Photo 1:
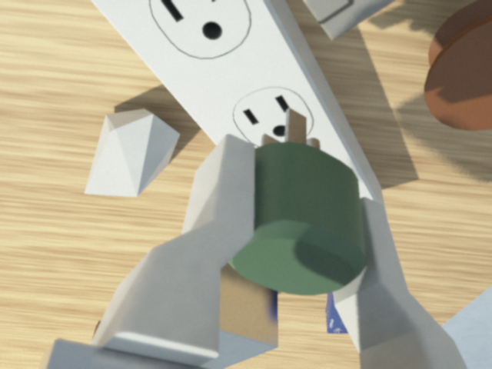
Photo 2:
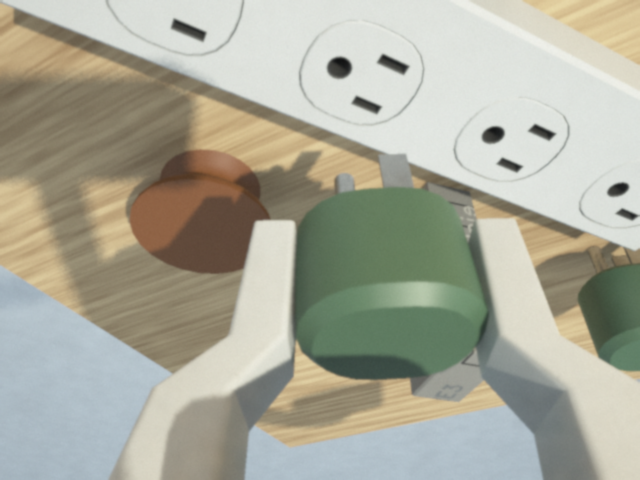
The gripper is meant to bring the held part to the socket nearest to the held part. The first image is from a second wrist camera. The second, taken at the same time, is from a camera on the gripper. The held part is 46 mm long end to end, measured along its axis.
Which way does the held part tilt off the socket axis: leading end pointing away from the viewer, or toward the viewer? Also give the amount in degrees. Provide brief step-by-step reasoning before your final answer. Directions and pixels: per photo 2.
Leading end at (368, 178)
30 mm back along its center line: (383, 276)
If it were straight, that would be at (376, 280)
The difference has a component of 3.0 px toward the viewer
At about 2.99 px/mm, that's 3.0 / 2.99 = 1.0 mm
Its tail end leans asin(1.0 / 30) = 2° that way, so its leading end points away from the viewer
Answer: away, 2 degrees
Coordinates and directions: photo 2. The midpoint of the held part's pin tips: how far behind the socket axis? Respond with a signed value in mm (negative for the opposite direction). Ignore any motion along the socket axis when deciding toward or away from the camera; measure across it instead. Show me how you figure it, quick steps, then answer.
Photo 2: leading end at (368, 178), socket at (361, 77)
Photo 1: leading end at (297, 133), socket at (273, 120)
Let g be the gap along the axis, d the offset away from photo 2's camera, and s the offset to the right in photo 2
s ≈ -0.1 mm
In photo 2 it looks 22.9 mm out along the axis: 0.54 g + 0.84 d = 22.9
In photo 1 it looks 4.0 mm out along the axis: 0.67 g - 0.65 d - 0.37 s = 4.0
Solving: g = 19.9 mm, d = 14.4 mm
Answer: +14.4
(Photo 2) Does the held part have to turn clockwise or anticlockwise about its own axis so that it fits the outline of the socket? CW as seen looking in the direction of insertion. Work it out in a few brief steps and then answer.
Across its leading end, its midline runs from (334, 179) to (403, 176)
Matched to the socket, that would run from (337, 167) to (398, 188)
So it's rolled about 28° anticlockwise
Answer: clockwise
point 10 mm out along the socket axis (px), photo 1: (273, 139)
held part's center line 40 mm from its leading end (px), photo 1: (293, 247)
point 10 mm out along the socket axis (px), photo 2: (363, 102)
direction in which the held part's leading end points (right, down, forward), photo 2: [-0.04, -0.73, 0.69]
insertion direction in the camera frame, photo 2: [0.00, -0.75, 0.66]
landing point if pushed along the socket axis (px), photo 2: (364, 125)
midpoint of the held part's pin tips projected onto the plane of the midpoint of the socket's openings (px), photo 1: (295, 92)
